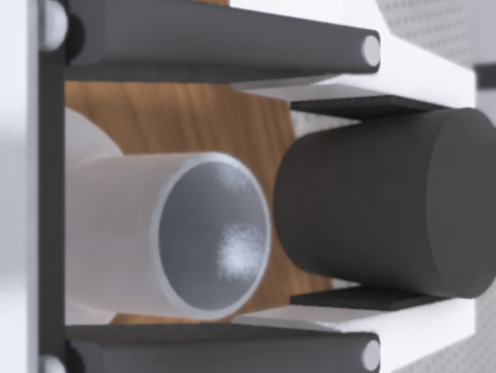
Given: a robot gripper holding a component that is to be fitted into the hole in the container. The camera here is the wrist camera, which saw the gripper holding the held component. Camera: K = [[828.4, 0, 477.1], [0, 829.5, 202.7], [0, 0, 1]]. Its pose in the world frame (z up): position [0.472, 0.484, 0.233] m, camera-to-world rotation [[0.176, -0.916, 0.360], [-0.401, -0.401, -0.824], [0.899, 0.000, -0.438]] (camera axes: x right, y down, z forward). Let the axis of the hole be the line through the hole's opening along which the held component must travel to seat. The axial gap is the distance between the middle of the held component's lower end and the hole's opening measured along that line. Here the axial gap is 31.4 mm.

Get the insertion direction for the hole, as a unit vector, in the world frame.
[0.00, 0.00, -1.00]
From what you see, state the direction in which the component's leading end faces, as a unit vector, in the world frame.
[0.00, 0.00, -1.00]
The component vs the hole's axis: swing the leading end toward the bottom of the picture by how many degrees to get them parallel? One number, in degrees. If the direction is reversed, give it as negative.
0
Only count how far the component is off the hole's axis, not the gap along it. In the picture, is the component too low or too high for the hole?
It's too high in the picture.
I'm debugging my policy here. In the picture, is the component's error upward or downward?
Upward
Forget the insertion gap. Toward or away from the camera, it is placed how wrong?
Too much toward the camera
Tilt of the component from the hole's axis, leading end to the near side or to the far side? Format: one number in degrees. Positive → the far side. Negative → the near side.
0
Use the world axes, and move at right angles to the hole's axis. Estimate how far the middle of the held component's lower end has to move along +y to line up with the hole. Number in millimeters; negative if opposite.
-7
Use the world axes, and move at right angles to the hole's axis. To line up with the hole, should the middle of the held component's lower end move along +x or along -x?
-x
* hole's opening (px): (216, 235)
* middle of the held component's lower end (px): (319, 203)
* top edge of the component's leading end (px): (320, 132)
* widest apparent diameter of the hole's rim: 150 px
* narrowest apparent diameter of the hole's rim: 108 px
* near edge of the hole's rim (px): (158, 236)
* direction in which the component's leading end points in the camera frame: [-0.90, 0.00, 0.44]
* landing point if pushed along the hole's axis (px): (200, 203)
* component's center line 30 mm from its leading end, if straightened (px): (452, 203)
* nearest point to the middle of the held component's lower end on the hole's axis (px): (333, 238)
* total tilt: 0°
